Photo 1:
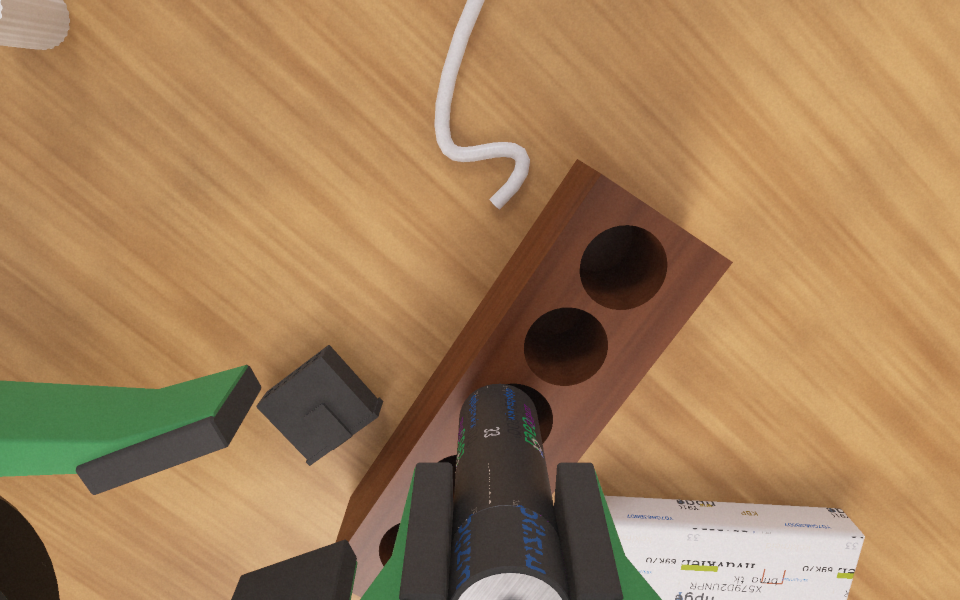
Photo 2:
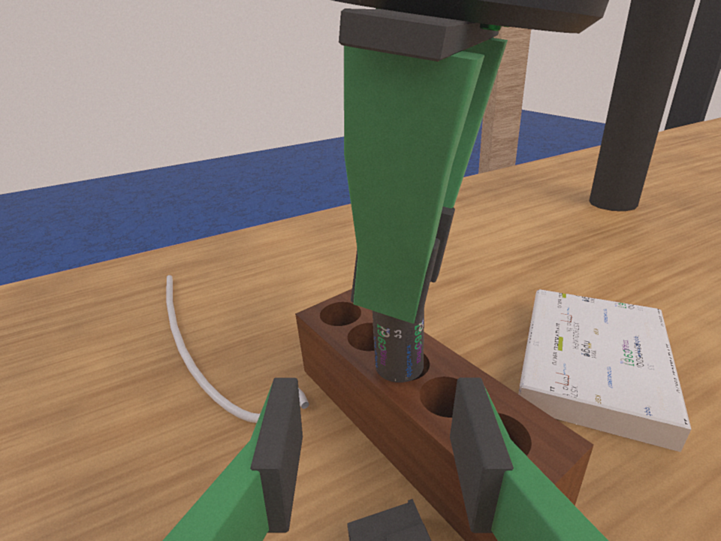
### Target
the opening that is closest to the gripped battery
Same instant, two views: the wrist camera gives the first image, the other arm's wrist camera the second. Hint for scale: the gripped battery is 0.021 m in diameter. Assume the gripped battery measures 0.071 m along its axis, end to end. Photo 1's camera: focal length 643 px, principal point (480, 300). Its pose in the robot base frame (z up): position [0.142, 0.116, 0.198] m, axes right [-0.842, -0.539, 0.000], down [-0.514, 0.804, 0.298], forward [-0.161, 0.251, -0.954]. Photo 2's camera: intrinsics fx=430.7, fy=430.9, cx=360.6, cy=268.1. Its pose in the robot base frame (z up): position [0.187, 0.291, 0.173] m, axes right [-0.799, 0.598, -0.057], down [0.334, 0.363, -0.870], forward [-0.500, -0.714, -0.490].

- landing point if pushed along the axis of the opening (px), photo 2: (399, 368)
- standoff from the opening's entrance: 1.6 mm
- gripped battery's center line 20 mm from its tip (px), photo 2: (398, 329)
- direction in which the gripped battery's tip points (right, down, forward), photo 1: [0.00, -0.30, 0.95]

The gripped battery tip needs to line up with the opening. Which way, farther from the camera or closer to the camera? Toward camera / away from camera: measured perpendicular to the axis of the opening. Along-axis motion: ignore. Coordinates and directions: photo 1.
farther

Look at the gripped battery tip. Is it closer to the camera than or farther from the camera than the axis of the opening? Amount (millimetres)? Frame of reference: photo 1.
closer, 1.7 mm
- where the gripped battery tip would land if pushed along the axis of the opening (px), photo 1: (498, 416)
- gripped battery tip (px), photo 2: (399, 365)
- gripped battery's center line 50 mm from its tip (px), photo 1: (505, 540)
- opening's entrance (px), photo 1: (512, 420)
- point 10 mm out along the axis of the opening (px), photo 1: (514, 439)
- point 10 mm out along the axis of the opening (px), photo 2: (404, 345)
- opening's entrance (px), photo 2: (404, 363)
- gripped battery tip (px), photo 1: (498, 418)

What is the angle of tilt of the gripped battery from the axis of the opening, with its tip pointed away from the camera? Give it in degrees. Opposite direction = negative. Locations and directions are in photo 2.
0

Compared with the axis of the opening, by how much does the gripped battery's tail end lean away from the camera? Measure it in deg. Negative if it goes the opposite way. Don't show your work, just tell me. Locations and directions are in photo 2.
0
